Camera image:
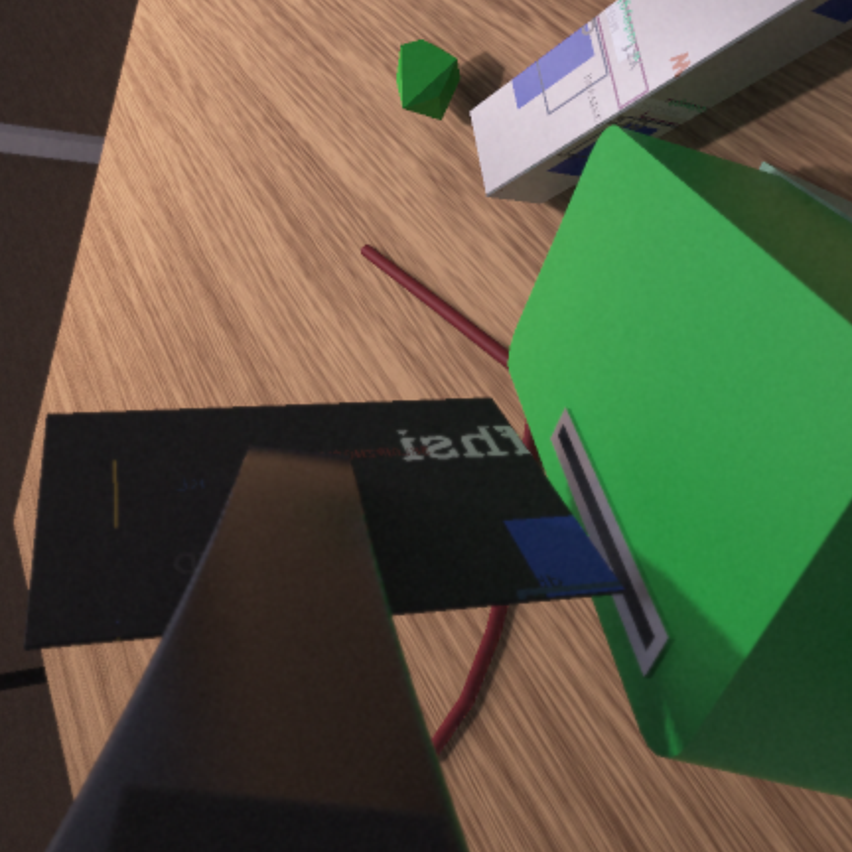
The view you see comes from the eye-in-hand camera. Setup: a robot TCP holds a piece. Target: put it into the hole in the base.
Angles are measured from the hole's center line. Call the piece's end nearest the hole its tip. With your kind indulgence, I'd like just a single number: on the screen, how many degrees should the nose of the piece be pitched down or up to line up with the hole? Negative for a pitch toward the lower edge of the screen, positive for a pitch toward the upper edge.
-16°

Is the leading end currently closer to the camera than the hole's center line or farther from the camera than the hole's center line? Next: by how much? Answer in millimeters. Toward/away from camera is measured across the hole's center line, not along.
6.6 mm farther

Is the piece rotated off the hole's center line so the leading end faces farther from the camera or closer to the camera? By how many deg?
5 degrees farther

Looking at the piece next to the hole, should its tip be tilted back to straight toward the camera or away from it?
Its tip should be tilted back toward the camera.

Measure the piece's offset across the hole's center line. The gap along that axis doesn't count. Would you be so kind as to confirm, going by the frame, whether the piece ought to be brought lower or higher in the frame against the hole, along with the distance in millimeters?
Lower, 4.2 mm
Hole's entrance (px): (598, 519)
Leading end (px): (548, 481)
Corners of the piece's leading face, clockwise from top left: (494, 400), (621, 582), (619, 587), (494, 404)
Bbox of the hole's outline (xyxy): [557, 423, 654, 651]
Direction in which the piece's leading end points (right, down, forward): [0.97, -0.01, 0.23]
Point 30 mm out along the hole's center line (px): (430, 477)
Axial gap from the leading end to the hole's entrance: 7.2 mm
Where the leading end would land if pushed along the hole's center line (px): (586, 490)
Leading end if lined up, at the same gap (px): (558, 509)
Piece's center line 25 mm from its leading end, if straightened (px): (414, 447)
